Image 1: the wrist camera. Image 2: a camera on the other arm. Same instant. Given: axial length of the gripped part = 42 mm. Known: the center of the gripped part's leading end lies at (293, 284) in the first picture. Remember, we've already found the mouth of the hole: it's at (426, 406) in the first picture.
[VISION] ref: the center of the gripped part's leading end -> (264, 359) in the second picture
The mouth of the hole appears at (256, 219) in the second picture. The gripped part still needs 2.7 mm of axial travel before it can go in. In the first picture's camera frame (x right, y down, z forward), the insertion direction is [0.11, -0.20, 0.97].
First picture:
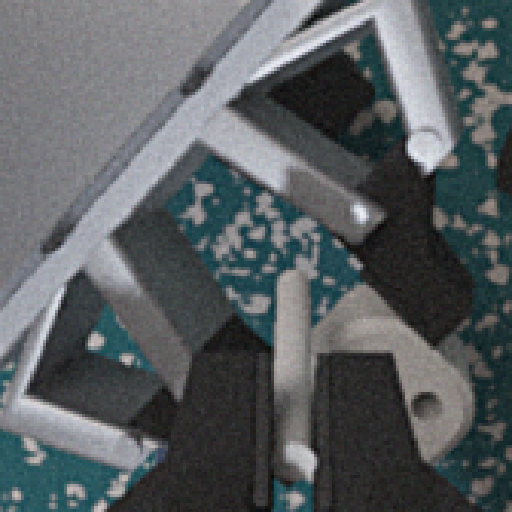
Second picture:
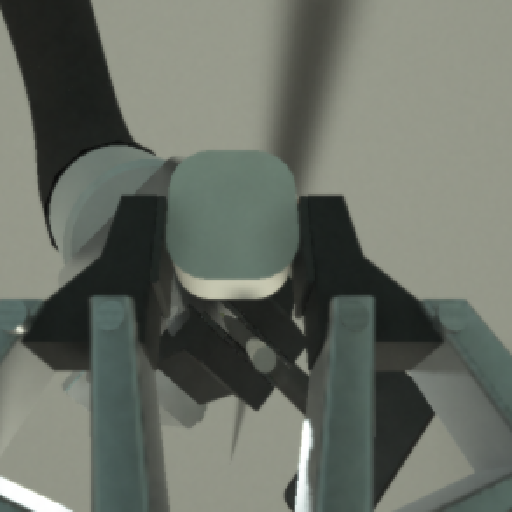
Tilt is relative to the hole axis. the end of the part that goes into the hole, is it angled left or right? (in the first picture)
left

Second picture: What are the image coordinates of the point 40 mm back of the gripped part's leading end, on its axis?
(254, 347)

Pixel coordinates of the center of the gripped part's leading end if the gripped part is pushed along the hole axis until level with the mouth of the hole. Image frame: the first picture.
(296, 278)

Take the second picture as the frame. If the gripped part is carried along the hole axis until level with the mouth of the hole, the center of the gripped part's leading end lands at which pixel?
(265, 358)

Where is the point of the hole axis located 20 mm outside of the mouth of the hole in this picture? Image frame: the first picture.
(429, 477)

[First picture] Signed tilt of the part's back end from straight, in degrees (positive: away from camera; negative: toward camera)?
+6°

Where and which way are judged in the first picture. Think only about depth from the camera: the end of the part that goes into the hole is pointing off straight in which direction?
Toward the camera

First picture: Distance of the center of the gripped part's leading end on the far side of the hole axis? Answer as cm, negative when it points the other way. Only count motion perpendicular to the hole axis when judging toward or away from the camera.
-1.72

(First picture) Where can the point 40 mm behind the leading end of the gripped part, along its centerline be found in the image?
(293, 453)

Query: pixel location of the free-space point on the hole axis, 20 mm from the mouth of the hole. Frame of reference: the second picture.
(253, 245)

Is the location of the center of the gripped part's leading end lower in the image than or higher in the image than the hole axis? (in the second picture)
Lower

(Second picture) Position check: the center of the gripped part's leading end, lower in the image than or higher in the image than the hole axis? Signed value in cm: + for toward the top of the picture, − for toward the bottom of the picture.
-2.79
